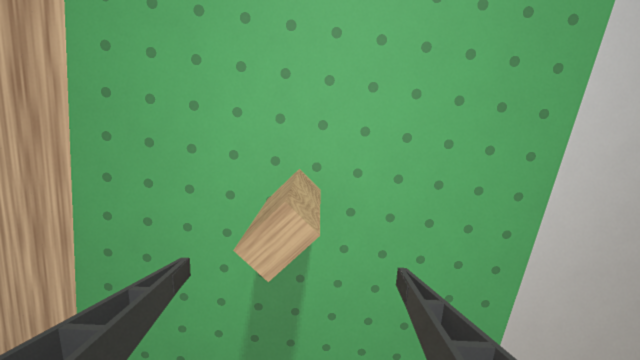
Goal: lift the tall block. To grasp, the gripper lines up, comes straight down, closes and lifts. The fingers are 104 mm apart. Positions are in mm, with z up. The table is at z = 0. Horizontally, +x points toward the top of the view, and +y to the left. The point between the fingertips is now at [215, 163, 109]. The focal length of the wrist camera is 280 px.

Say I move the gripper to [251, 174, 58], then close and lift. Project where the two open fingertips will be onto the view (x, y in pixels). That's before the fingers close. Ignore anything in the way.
[203, 177] and [362, 185]

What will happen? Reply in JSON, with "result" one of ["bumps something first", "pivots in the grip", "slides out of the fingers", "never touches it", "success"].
{"result": "slides out of the fingers"}
